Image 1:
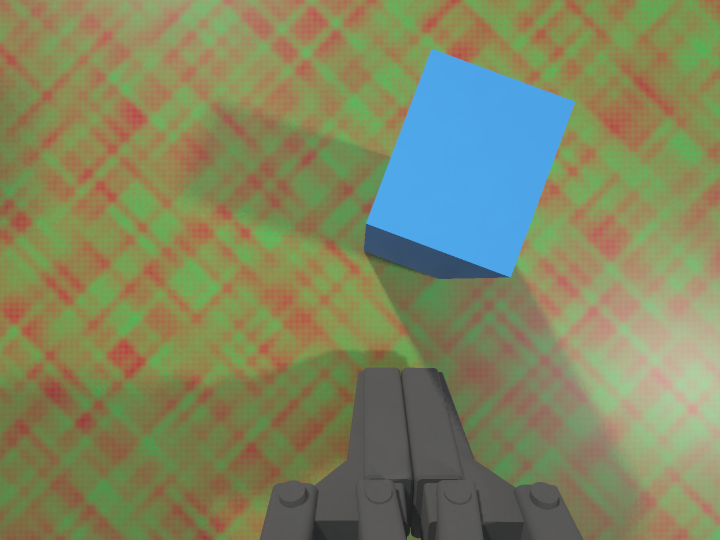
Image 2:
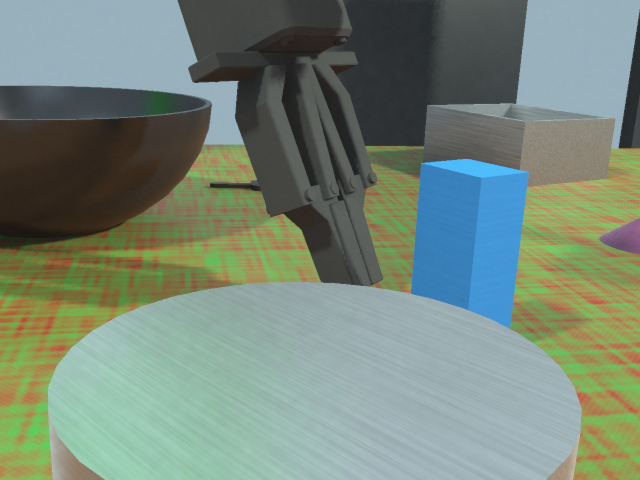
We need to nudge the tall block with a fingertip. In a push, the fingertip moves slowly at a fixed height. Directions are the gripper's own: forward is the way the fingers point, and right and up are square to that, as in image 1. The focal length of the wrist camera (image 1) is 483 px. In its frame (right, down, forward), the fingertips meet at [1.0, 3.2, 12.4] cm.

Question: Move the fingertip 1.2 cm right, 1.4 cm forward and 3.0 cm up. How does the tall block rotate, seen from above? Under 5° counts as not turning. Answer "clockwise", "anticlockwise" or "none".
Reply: anticlockwise
